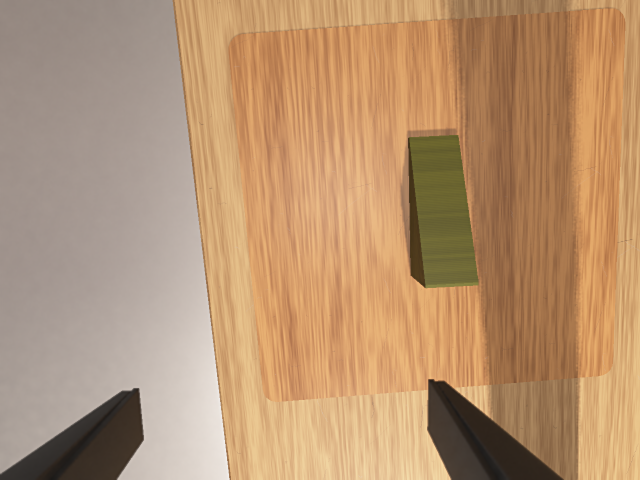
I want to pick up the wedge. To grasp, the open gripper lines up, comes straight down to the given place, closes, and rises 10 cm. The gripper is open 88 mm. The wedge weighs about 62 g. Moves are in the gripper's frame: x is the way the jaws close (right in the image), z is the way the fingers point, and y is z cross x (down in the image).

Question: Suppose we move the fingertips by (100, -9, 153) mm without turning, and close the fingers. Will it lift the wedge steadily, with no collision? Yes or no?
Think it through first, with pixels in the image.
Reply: Open fingertips: (377, 269) and (497, 266)
Their height above the table: 5 mm
Way in: clear.
The fingers overlap it by 30 mm from their tips.
Width at the pads: 34 mm
Once gripped, the pads press on it head-on.
Weight: about 62 g
Center of mass: (439, 228), 32 mm horizontally from the middle of where it's gripped
The pads can hold that.
Answer: Yes

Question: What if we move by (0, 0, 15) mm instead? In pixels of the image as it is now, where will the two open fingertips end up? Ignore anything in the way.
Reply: (162, 387) and (414, 380)
